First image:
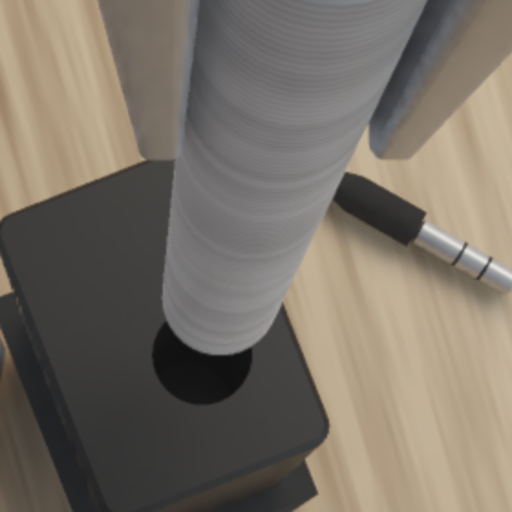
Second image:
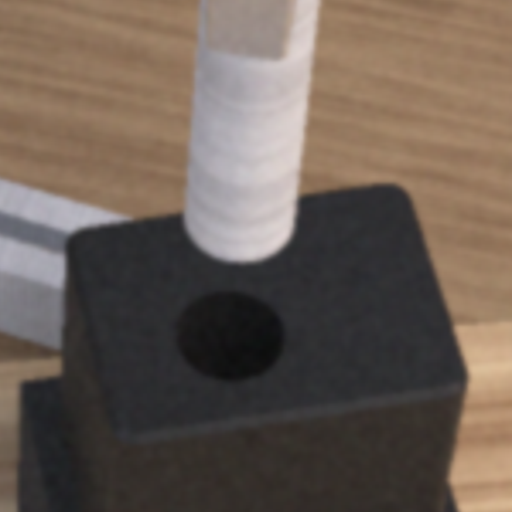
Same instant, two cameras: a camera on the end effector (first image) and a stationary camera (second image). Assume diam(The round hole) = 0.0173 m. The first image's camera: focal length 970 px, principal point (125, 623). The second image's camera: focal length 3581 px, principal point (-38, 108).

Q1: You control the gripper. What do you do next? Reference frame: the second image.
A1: It's lined up and straight, so push it straight in.
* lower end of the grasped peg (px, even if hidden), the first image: (219, 301)
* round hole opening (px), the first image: (202, 354)
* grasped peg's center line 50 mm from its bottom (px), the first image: (269, 120)
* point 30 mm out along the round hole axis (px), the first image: (218, 296)
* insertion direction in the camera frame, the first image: [0.00, 0.00, 1.00]
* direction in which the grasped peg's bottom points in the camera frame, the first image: [0.01, 0.00, 1.00]
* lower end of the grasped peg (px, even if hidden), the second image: (238, 226)
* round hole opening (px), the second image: (230, 335)
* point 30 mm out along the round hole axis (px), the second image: (241, 222)
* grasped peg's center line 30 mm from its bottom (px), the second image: (249, 102)
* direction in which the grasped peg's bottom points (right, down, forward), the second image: [0.00, 0.62, 0.78]
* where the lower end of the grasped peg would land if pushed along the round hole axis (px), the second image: (227, 336)
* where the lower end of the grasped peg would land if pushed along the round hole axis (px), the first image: (202, 357)
